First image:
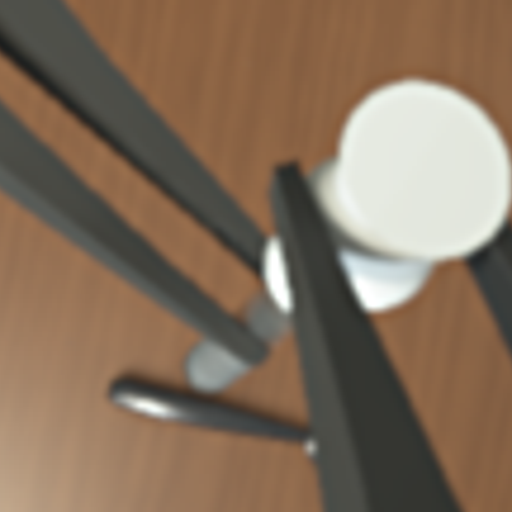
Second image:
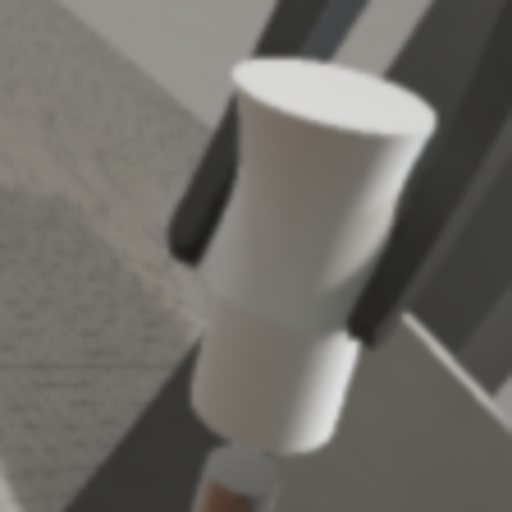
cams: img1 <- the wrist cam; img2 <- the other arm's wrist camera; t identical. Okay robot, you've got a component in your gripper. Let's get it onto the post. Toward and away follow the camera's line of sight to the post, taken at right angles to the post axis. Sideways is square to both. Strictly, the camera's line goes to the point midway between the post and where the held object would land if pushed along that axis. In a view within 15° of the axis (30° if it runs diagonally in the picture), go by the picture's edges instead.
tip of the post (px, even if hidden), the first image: [305, 284]
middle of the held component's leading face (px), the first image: [323, 267]
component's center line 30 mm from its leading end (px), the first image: [397, 197]
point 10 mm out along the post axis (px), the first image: [325, 265]
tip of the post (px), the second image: [244, 469]
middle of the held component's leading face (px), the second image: [261, 409]
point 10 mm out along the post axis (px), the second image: [262, 404]
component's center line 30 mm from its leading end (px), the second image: [317, 180]
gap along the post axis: 9.4 mm
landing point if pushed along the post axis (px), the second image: [244, 469]
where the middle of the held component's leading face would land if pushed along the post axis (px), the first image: [305, 284]
